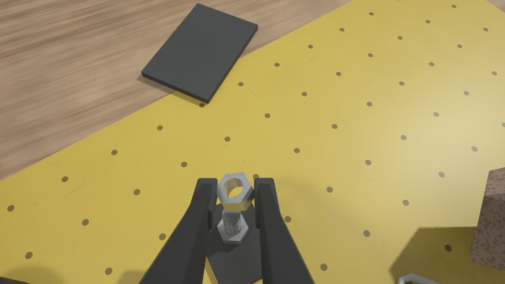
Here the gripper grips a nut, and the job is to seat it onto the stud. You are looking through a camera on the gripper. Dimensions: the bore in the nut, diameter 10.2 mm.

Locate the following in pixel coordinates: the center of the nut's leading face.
x=238, y=196
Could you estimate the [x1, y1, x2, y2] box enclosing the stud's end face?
[221, 204, 240, 222]
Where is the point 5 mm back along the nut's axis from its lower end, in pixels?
x=235, y=191
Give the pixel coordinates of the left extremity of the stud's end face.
x=221, y=214
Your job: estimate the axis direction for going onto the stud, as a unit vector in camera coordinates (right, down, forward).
[-0.02, 0.48, 0.88]
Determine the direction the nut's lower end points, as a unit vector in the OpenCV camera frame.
[0.30, 0.58, 0.76]
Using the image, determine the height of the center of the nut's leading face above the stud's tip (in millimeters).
17 mm
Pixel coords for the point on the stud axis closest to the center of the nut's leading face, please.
x=229, y=202
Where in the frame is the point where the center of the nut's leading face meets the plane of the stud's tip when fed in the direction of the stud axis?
x=239, y=207
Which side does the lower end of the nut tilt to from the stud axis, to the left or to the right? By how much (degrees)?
right, 17°
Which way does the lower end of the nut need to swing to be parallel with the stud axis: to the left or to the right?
left
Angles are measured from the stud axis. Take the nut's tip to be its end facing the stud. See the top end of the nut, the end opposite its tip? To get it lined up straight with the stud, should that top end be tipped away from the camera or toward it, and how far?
Toward the camera, 11 degrees.
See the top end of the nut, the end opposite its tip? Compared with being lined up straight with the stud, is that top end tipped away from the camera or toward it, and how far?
Away from the camera, 11 degrees.
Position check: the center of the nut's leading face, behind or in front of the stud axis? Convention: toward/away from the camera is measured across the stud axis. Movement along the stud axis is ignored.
behind
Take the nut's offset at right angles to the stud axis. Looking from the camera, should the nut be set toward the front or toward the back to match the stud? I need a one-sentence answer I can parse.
It should be set toward the front.
